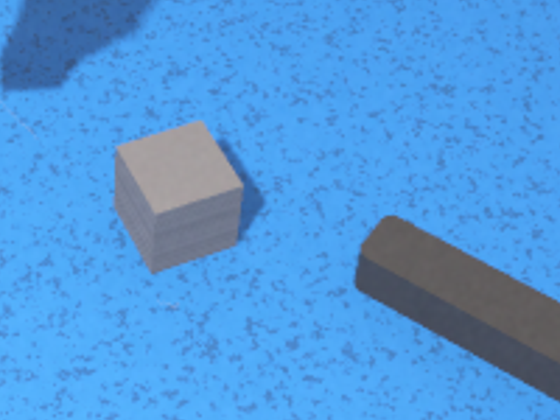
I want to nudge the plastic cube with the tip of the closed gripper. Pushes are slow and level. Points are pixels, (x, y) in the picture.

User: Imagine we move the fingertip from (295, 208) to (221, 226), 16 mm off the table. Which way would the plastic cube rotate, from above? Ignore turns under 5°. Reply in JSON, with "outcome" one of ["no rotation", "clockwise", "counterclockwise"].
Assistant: {"outcome": "clockwise"}

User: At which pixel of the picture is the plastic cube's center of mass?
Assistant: (176, 196)

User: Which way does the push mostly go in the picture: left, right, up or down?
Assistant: left
